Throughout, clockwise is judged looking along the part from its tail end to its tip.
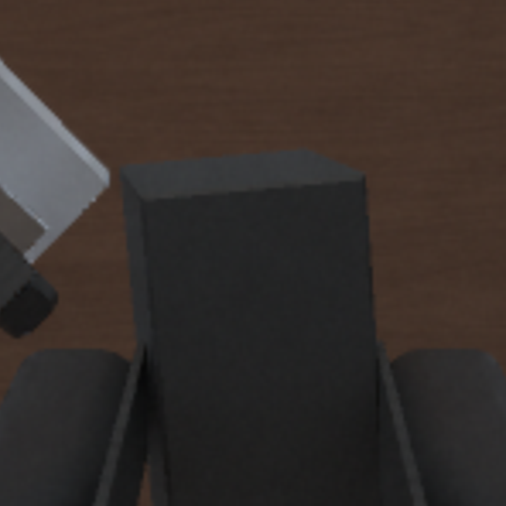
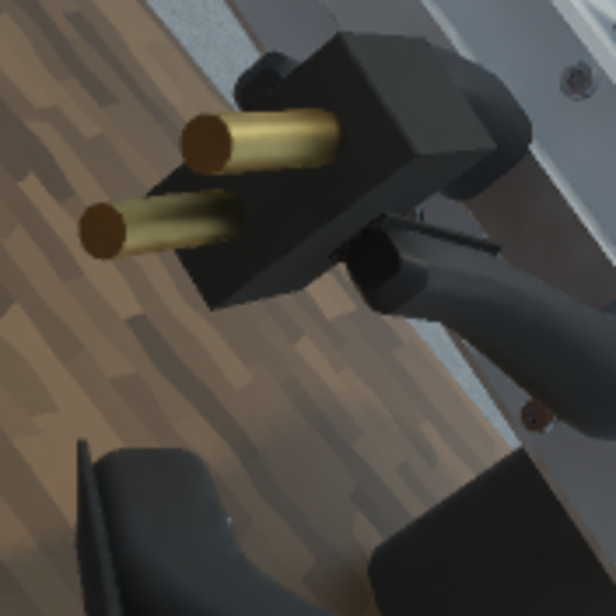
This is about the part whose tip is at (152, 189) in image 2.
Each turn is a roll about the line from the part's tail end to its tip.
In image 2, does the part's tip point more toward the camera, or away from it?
toward
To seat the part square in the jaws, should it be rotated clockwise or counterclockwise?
clockwise
